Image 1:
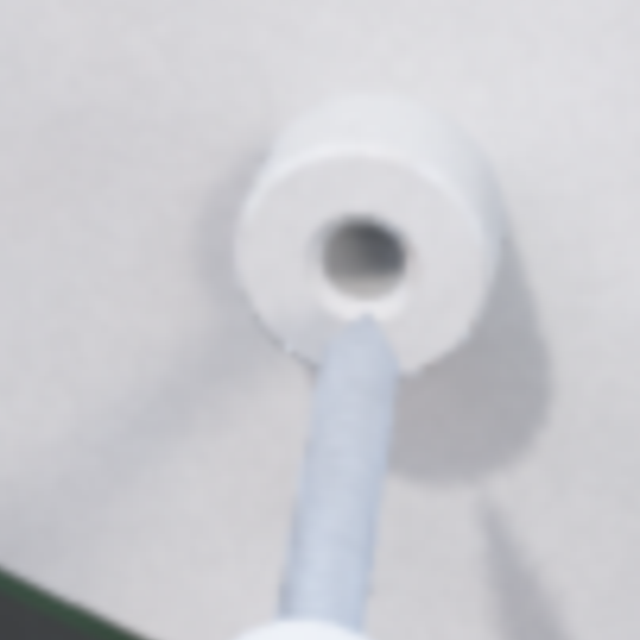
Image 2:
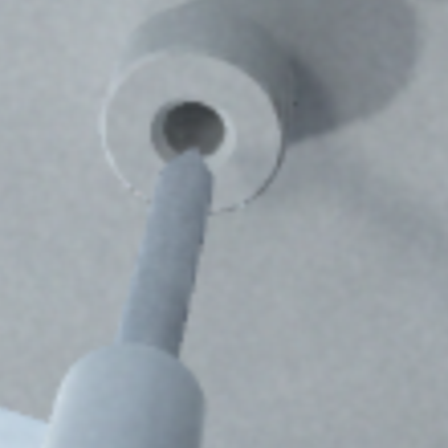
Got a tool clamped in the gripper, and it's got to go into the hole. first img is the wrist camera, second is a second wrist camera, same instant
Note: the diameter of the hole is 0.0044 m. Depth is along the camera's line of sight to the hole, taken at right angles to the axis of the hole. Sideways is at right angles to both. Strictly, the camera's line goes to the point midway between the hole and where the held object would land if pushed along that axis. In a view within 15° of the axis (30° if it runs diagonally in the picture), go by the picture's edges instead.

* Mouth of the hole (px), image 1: [361, 268]
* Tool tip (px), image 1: [367, 316]
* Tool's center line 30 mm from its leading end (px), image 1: [320, 615]
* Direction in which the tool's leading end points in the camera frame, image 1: [-0.07, -0.55, 0.83]
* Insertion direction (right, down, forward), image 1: [-0.01, -0.53, 0.85]
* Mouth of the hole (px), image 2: [192, 135]
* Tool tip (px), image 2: [193, 151]
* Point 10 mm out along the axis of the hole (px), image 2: [176, 199]
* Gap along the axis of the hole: 4.6 mm
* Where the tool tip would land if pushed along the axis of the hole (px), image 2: [200, 123]
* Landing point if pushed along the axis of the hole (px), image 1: [378, 281]
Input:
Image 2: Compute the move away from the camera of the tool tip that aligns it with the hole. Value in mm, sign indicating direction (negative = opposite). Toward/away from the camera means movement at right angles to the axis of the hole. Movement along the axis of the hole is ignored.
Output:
1.0
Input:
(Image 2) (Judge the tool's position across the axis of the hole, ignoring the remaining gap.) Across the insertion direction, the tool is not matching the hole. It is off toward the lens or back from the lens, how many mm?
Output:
Toward the lens, 1.0 mm.
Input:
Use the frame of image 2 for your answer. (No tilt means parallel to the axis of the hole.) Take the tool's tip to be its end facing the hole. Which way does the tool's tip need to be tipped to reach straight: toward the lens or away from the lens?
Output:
Toward the lens, by 4°.
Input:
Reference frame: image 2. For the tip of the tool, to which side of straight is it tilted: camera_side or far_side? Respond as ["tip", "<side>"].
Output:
["tip", "far_side"]
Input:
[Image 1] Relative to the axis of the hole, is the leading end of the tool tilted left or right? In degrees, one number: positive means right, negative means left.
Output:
-4
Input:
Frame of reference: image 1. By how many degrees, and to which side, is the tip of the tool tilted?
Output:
4° to the left
